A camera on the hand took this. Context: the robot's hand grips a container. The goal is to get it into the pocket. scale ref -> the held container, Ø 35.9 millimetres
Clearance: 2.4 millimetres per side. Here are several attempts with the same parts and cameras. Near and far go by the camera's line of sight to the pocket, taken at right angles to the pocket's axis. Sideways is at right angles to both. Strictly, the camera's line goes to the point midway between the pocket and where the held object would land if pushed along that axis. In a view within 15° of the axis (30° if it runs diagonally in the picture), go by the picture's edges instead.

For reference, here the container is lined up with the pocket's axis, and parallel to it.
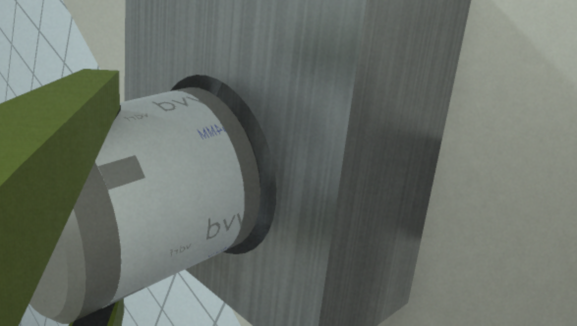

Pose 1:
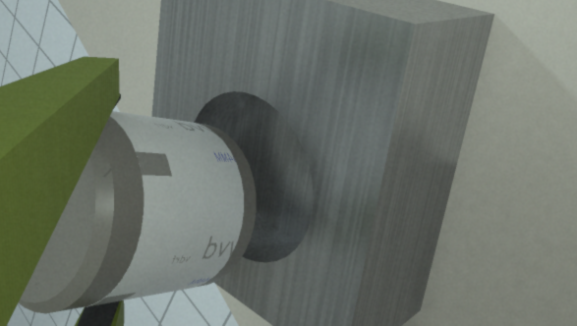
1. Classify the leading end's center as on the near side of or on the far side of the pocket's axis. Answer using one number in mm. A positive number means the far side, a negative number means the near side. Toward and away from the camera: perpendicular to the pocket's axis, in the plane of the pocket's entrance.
+5.8

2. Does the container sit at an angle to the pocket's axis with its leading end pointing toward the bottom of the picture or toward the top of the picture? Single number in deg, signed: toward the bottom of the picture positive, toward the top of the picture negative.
+13
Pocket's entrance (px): [244, 177]

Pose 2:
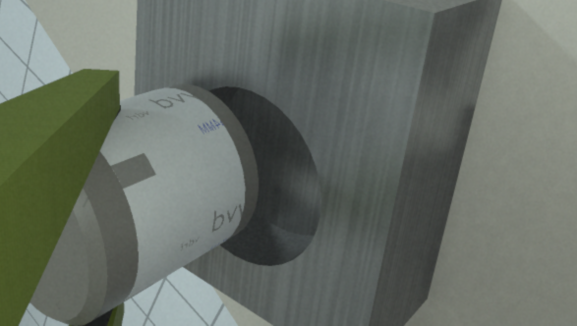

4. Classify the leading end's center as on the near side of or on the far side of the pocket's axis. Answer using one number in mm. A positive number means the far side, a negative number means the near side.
+7.7

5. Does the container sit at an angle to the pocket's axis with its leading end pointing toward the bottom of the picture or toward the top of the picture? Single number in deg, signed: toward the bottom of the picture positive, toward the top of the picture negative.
0
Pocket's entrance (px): [242, 177]

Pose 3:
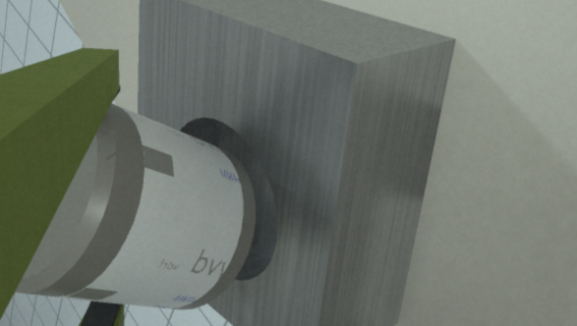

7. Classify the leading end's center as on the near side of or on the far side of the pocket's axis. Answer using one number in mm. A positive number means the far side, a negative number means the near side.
-4.7

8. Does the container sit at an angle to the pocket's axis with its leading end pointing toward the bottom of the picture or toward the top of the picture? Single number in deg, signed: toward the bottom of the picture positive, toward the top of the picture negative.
+25
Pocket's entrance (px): [218, 199]

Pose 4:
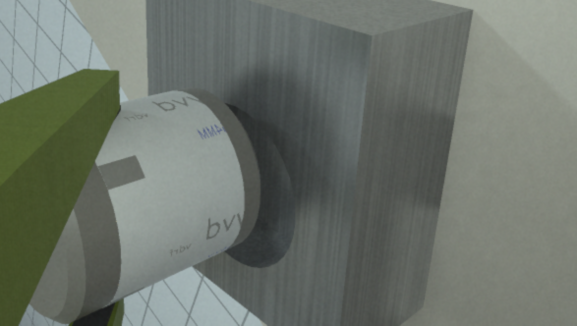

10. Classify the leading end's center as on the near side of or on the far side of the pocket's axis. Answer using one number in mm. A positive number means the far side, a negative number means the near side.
-6.7

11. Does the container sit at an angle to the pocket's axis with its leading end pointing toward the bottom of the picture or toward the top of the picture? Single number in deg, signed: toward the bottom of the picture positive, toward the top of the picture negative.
+1
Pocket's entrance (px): [233, 185]

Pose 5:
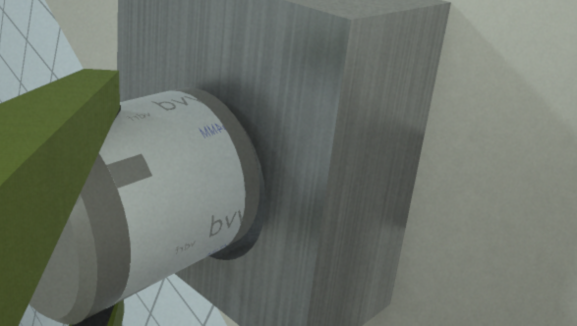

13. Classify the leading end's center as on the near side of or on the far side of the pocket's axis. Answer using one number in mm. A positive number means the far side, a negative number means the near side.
-5.0

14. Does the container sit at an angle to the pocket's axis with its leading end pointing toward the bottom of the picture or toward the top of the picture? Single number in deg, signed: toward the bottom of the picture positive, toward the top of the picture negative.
-1
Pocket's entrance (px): [202, 175]

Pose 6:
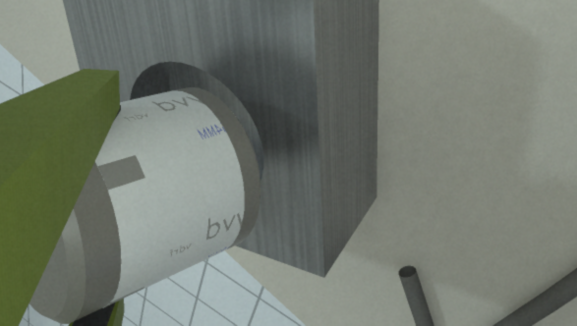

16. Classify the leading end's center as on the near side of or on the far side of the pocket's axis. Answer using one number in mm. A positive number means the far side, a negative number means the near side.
-12.0

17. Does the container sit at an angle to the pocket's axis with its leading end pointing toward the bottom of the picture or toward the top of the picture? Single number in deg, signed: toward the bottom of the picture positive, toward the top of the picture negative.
+20
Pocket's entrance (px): [193, 136]

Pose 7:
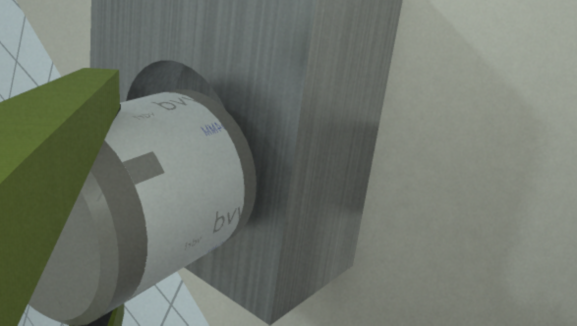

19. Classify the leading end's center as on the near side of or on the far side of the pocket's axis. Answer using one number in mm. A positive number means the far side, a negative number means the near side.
-9.4
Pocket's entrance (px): [176, 143]
